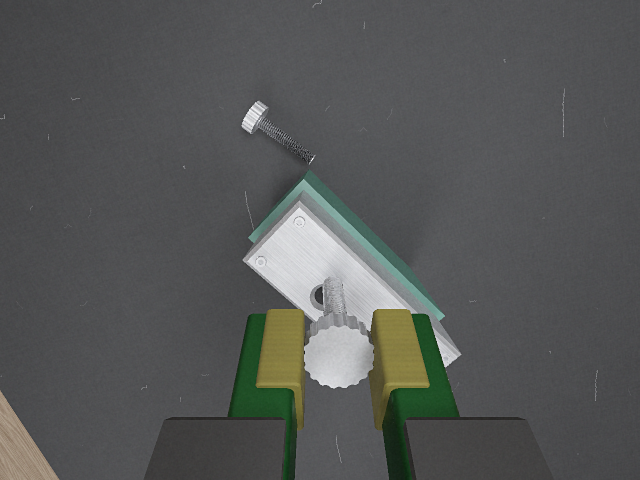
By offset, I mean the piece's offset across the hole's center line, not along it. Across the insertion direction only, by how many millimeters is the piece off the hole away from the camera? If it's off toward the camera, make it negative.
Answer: -5.4 mm

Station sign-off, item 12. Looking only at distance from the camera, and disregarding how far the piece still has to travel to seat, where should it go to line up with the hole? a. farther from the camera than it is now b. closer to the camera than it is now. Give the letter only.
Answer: a

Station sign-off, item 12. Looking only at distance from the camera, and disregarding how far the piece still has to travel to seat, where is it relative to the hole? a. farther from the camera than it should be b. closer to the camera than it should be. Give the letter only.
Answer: b

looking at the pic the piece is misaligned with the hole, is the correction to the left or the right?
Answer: to the left

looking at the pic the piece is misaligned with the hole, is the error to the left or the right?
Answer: to the right

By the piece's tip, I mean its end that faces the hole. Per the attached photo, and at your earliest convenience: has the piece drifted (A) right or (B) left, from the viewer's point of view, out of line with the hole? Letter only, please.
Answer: A
